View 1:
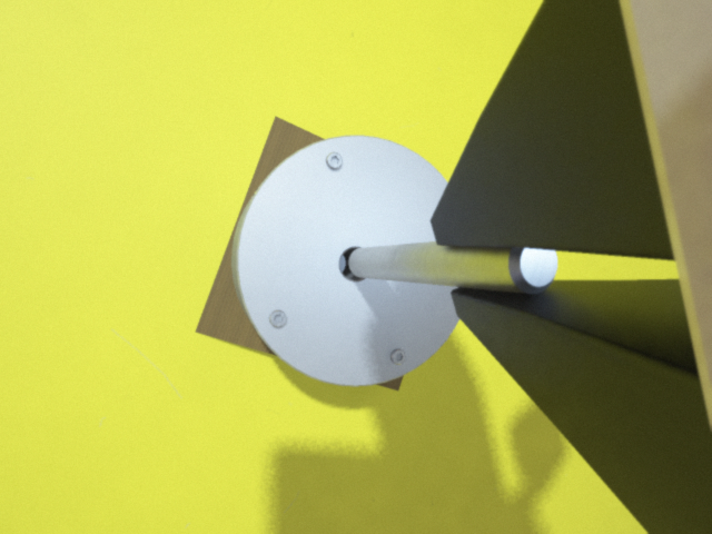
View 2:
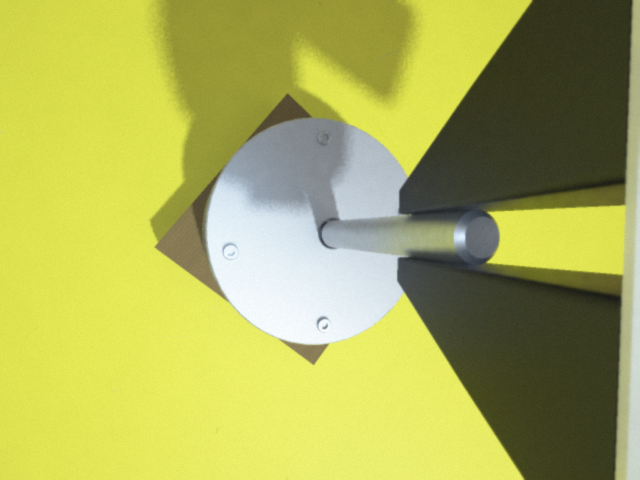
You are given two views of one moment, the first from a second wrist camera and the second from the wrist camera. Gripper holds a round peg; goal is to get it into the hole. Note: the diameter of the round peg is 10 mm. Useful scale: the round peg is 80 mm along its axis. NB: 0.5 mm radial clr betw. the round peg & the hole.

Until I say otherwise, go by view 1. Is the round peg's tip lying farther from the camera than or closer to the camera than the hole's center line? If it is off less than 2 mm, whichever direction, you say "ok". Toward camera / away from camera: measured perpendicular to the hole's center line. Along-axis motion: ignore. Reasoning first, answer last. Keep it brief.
View 1: tip at (361, 262), hole at (355, 264)
View 2: tip at (333, 234), hole at (333, 233)
Let g be the gap along the axis, d the offset away from view 1's camera, and s the offset downward in view 1
s ≈ -0.6 mm
In view 1 it looks 2.0 mm out along the axis: 0.32 g + 0.95 d + 0.01 s = 2.0
In view 2 it looks 0.2 mm out along the axis: 0.35 g - 0.87 d + 0.33 s = 0.2
Solving: g = 3.5 mm, d = 0.9 mm
Answer: ok

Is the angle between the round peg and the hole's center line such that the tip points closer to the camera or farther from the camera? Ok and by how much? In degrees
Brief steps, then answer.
Tip at (361, 262)
50 mm back along its center line: (440, 262)
If it were straight, that would be at (436, 265)
The difference has a component of 4.5 px farther from the camera
At about 3.94 px/mm, that's 4.5 / 3.94 = 1.1 mm
Its back end leans asin(1.1 / 50) = 1° that way, so its tip points closer to the camera
Answer: 1 degree closer

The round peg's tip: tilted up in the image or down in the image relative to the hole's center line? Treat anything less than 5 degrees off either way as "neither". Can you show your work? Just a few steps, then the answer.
Tip at (361, 262)
50 mm back along its center line: (440, 262)
If it were straight, that would be at (436, 265)
The difference has a component of 2.4 px up in the image
At about 4.45 px/mm, that's 2.4 / 4.45 = 0.5 mm
Its back end leans asin(0.5 / 50) = 1° that way, so its tip points down in the image
Answer: neither
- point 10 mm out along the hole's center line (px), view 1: (365, 264)
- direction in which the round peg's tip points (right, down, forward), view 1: [-0.34, -0.02, 0.94]
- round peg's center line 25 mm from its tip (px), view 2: (360, 234)
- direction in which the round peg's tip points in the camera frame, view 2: [-0.29, -0.03, 0.96]
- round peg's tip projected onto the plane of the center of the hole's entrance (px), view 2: (330, 234)
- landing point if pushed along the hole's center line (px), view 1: (358, 262)
